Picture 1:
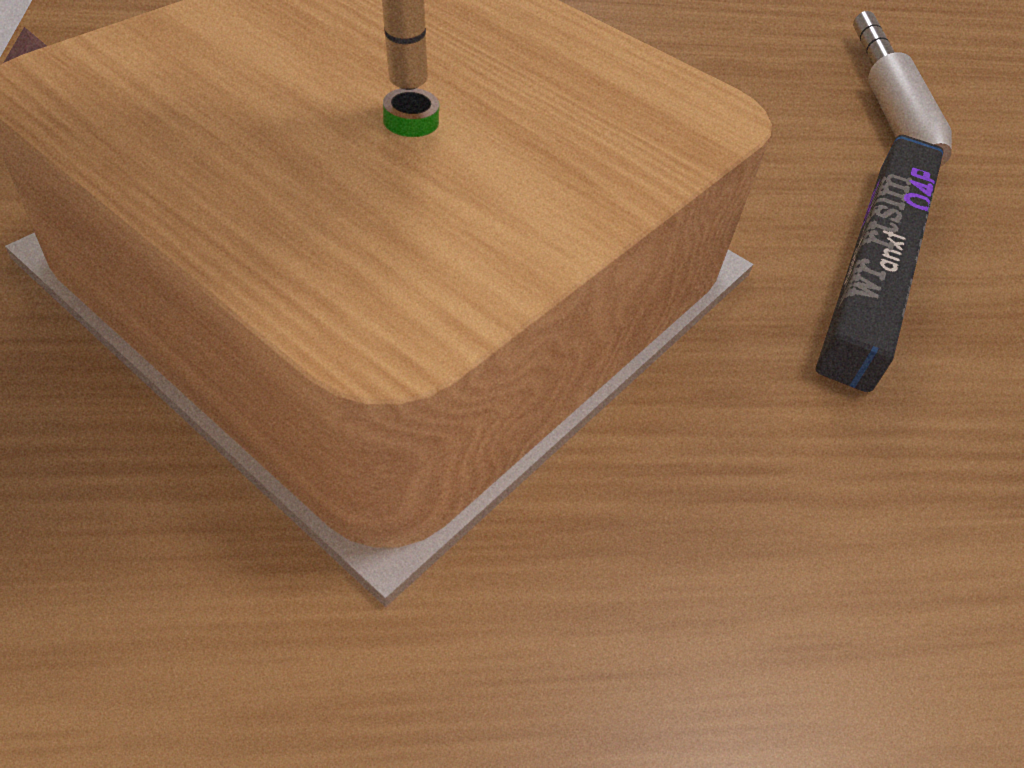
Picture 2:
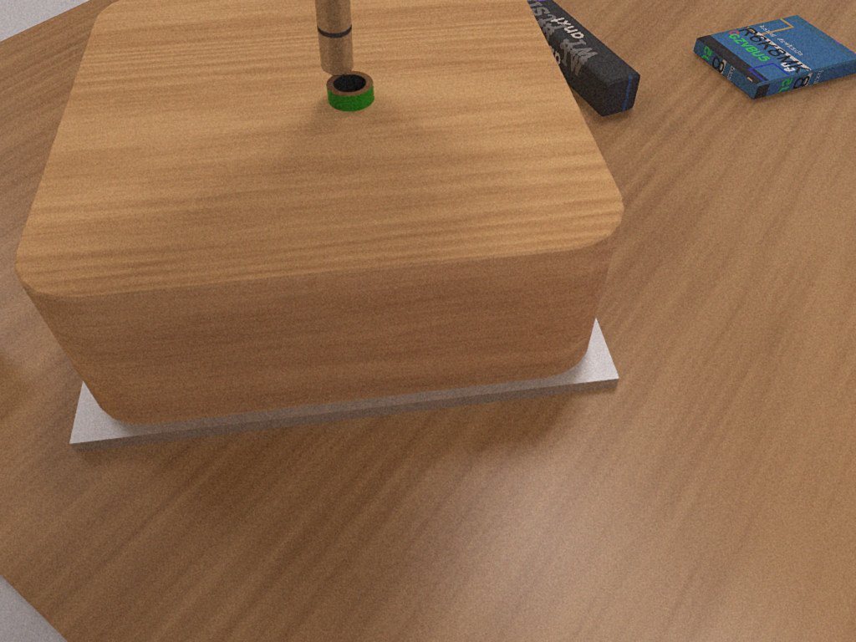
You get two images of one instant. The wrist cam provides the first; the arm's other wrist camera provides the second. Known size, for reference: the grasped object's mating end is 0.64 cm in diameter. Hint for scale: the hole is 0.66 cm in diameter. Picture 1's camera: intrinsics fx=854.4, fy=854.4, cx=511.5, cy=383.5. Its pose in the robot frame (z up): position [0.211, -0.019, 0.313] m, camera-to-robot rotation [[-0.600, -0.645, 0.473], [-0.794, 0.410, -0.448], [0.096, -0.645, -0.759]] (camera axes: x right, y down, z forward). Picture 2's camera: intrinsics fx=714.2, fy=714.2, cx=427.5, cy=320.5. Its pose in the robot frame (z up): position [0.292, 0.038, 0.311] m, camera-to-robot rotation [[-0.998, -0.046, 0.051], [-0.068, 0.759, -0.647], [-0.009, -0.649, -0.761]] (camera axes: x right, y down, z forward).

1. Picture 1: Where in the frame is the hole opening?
(411, 103)
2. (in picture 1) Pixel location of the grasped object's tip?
(408, 81)
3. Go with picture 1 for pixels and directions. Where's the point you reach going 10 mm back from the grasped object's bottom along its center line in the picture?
(404, 25)
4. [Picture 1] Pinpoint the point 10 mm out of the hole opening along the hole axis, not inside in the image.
(411, 45)
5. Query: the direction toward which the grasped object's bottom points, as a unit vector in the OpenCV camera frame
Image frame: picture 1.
[-0.04, 0.56, 0.83]
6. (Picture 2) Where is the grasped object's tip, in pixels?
(337, 69)
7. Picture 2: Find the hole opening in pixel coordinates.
(349, 83)
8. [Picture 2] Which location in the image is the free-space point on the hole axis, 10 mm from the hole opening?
(344, 34)
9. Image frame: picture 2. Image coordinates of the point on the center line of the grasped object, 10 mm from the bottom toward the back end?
(334, 22)
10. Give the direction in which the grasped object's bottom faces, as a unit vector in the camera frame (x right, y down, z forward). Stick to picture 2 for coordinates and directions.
[-0.04, 0.56, 0.83]
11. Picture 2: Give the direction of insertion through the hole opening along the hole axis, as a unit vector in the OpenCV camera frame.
[0.01, 0.65, 0.76]
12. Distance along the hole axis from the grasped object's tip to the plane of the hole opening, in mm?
2.5 mm
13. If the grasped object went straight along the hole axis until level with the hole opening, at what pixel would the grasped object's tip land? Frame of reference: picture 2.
(338, 80)
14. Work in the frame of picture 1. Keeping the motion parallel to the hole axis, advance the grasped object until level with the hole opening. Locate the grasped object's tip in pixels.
(408, 94)
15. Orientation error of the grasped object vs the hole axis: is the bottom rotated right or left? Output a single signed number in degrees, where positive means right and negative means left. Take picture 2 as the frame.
-2
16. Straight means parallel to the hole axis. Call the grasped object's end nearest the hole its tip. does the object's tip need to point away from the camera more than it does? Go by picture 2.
no
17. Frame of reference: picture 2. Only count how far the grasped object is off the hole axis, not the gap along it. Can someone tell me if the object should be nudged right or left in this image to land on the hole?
It should be nudged right.
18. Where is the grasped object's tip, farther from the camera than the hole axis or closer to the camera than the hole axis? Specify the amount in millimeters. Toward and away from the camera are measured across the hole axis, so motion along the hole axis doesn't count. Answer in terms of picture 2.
1.4 mm farther
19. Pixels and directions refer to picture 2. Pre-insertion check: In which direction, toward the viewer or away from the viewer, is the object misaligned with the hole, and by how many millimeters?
Away from the viewer, 1.4 mm
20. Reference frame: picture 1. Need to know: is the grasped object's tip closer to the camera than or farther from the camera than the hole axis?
farther
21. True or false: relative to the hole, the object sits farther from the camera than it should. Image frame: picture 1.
True
